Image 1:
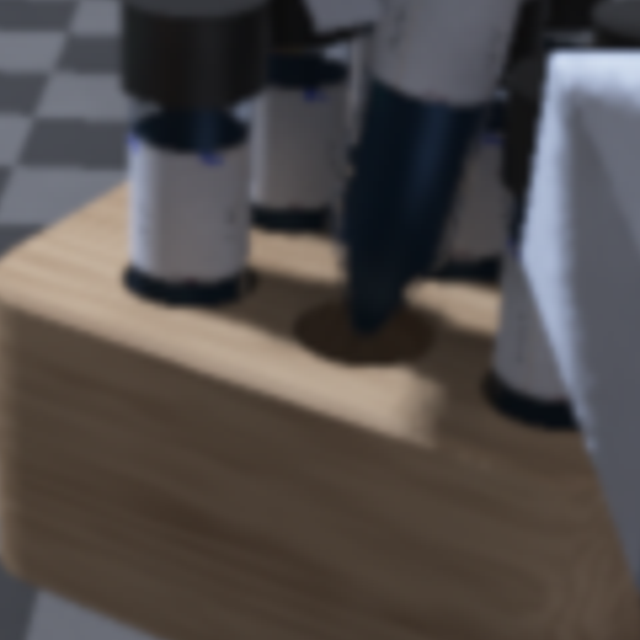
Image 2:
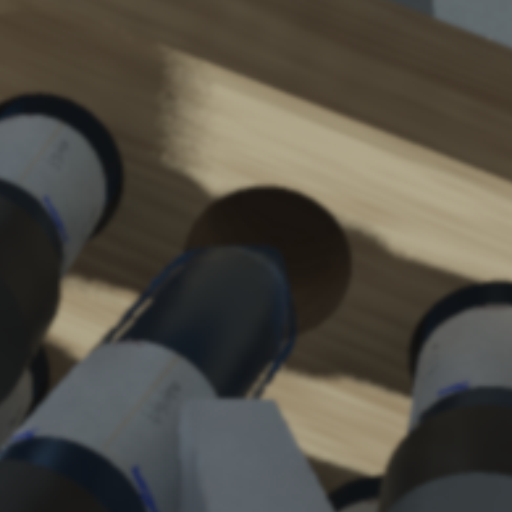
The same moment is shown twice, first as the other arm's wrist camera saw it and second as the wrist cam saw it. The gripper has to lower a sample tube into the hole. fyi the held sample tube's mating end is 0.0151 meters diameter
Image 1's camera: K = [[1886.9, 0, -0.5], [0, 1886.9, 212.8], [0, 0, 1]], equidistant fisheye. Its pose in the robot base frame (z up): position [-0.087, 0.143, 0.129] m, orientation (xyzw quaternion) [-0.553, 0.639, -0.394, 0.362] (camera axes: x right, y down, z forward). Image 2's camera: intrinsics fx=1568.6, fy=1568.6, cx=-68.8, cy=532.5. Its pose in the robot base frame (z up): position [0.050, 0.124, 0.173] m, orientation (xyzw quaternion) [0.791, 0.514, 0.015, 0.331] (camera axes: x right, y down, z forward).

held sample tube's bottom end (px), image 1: (363, 331)
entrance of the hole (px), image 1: (364, 333)
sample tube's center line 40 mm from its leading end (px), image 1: (442, 28)
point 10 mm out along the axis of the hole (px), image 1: (369, 259)
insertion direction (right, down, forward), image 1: [0.03, 0.90, 0.43]
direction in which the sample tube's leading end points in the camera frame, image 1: [-0.14, 0.88, 0.45]
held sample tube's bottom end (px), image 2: (266, 261)
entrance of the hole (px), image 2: (266, 264)
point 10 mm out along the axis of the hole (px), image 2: (251, 305)
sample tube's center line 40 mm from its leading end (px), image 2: (118, 449)
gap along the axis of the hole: 0.5 mm
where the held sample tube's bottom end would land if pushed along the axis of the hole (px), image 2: (267, 260)
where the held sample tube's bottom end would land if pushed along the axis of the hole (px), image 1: (363, 335)
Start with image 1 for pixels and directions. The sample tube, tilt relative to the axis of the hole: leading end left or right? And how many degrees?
left, 10 degrees
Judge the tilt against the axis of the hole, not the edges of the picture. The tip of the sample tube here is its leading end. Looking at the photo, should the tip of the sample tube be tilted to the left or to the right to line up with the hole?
To the right.
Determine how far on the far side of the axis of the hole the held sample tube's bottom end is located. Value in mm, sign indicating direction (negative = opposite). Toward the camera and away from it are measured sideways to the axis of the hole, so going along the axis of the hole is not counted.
-0.5
